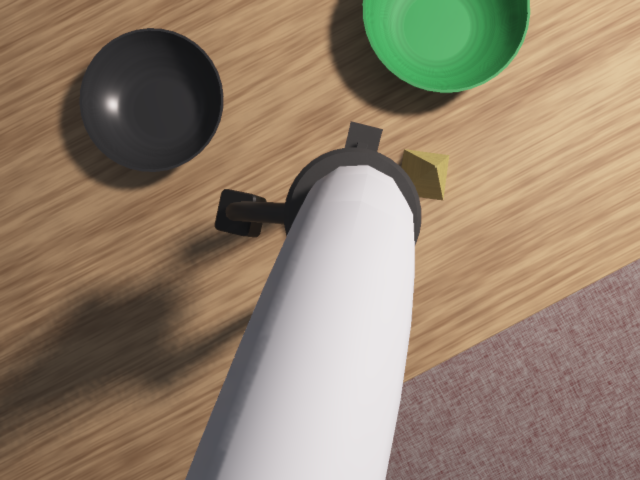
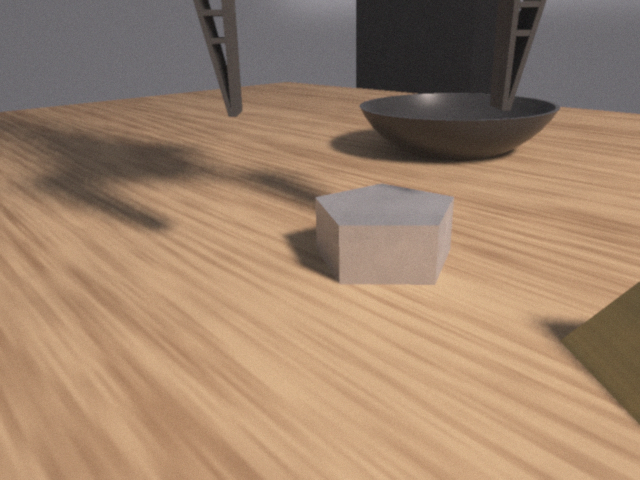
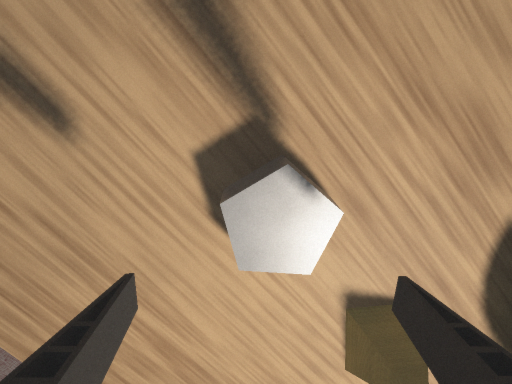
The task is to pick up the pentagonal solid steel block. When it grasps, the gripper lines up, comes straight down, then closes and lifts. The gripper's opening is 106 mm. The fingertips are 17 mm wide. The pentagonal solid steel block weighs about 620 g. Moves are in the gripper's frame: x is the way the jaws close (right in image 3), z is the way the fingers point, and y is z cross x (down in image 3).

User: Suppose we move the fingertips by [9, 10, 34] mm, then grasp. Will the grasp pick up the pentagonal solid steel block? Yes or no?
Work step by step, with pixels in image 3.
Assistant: Open fingertips: [178, 268] and [378, 270]
Their height above the table: 38 mm
Way in: clear.
Between the pads: nothing. They close 10 mm short of it.
Answer: No

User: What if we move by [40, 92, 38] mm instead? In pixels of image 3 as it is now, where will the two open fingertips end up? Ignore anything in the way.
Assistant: [236, 380] and [403, 380]

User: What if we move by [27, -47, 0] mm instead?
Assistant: [202, 180] and [488, 186]
